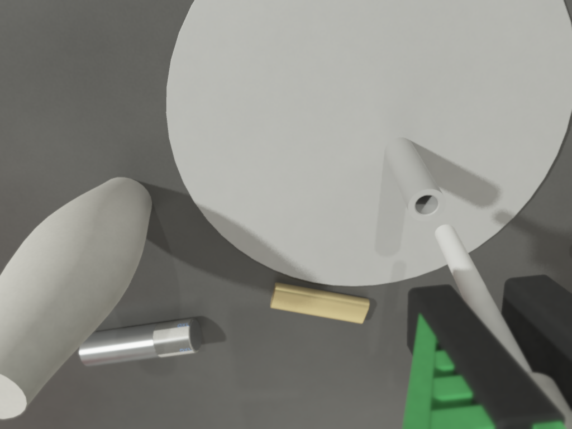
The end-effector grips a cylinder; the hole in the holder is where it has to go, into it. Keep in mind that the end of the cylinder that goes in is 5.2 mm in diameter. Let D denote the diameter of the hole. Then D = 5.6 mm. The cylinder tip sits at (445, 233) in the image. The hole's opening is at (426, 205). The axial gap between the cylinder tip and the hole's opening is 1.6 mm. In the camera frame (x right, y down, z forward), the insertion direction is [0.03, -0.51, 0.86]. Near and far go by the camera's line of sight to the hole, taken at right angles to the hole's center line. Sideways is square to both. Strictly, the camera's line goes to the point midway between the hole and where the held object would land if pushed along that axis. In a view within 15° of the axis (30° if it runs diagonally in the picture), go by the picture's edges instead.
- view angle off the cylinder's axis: 36°
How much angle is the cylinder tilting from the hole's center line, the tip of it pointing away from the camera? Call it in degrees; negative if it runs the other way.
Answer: 1
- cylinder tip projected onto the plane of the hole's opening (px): (443, 229)
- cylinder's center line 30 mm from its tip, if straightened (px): (489, 317)
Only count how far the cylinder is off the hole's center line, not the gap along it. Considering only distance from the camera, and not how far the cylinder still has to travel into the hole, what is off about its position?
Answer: It is too far from the camera
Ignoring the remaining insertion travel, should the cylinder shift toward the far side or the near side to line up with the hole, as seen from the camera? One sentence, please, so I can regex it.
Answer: It should shift toward the near side.
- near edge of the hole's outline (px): (422, 197)
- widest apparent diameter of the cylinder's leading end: 21 px
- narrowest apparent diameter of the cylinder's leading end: 16 px
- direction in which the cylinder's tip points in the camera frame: [0.06, -0.50, 0.86]
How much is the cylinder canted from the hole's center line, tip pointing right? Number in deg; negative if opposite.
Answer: 1
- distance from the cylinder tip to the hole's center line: 9 mm
